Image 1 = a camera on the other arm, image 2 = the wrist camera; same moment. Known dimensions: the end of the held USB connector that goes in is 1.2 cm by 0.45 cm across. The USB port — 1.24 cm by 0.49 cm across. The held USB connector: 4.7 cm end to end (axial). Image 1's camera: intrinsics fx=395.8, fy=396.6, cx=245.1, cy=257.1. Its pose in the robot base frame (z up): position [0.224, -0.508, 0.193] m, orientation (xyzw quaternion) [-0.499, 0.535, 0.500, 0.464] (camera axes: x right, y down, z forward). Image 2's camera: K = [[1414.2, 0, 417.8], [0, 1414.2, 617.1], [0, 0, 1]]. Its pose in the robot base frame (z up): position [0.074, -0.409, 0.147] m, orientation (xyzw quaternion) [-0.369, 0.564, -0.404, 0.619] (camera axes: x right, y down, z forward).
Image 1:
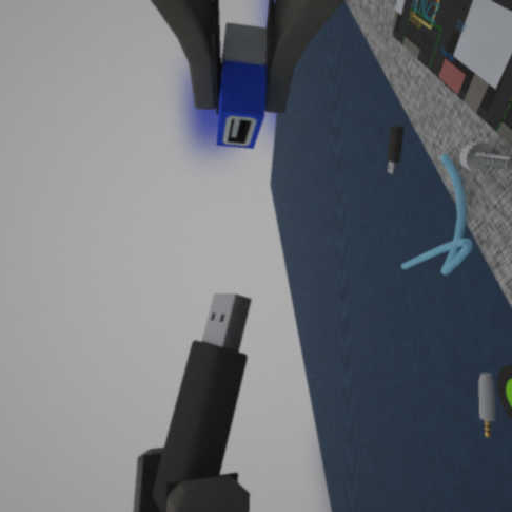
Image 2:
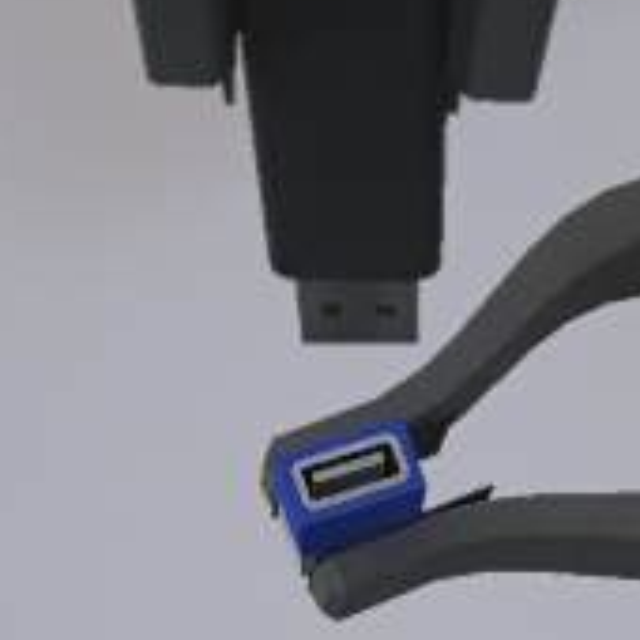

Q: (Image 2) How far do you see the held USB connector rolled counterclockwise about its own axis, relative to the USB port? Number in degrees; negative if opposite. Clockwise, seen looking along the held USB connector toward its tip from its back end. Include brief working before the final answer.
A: Across its tip, its midline runs from (301, 327) to (418, 328)
Matched to the USB port, that would run from (304, 344) to (415, 311)
So it's rolled about 21° clockwise
So: -21
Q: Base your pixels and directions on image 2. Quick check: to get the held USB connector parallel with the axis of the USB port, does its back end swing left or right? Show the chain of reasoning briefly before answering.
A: Tip at (360, 327)
30 mm back along its center line: (348, 101)
If it were straight, that would be at (370, 160)
The difference has a component of 25.1 px left
At about 12.14 px/mm, that's 25.1 / 12.14 = 2.1 mm
Its back end leans asin(2.1 / 30) = 4° that way, so its tip points right
So: Right
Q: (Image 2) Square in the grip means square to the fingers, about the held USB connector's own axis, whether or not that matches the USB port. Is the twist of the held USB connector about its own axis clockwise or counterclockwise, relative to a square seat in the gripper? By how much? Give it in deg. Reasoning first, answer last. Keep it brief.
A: Across its tip, its midline runs from (301, 327) to (418, 328)
Square in the fingers, that would run from (301, 327) to (418, 327)
So it's rolled about 0°
So: 0 degrees
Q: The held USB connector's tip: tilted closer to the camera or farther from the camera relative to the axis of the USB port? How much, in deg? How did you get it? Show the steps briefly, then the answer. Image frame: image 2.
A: Tip at (360, 327)
30 mm back along its center line: (348, 101)
If it were straight, that would be at (370, 160)
The difference has a component of 61.3 px farther from the camera
At about 10.6 px/mm, that's 61.3 / 10.6 = 5.8 mm
Its back end leans asin(5.8 / 30) = 11° that way, so its tip points closer to the camera
So: Closer, 11 degrees
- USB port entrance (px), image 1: (238, 131)
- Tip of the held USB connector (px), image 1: (232, 295)
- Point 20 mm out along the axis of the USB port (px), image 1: (235, 208)
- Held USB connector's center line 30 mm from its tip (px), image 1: (198, 428)
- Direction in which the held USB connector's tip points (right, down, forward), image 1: [0.24, -0.95, 0.20]
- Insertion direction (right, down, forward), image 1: [0.04, -0.98, 0.17]
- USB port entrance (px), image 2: (350, 471)
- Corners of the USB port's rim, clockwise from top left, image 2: (299, 468), (389, 440), (401, 473), (311, 502)
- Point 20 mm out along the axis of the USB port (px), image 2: (354, 409)
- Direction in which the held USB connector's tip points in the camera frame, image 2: [-0.01, 0.44, 0.90]
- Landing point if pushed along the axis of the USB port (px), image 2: (351, 472)
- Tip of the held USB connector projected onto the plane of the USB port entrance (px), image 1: (239, 131)
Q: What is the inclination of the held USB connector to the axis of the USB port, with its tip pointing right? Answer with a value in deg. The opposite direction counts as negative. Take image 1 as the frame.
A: 12
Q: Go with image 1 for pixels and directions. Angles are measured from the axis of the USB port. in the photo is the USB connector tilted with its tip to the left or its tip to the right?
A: right
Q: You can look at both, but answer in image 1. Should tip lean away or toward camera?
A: toward
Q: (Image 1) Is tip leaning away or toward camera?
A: away
